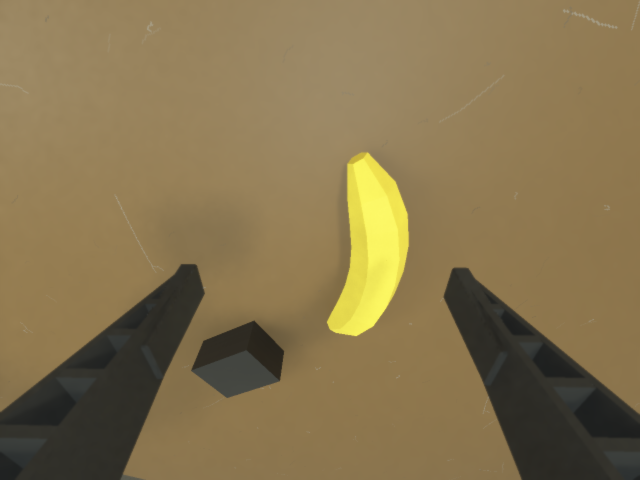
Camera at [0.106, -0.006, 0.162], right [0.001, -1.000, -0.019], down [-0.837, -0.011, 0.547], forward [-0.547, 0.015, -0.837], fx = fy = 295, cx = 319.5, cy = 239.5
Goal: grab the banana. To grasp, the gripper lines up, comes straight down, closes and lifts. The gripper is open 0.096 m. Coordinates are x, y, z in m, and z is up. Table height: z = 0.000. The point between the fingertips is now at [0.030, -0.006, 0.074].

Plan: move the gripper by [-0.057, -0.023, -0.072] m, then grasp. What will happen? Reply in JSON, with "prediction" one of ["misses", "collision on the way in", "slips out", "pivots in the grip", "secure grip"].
{"prediction": "secure grip"}

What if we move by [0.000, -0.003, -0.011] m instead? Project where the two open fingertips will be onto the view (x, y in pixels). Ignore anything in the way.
[216, 262] and [444, 266]

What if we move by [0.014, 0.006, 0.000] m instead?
[175, 249] and [438, 253]
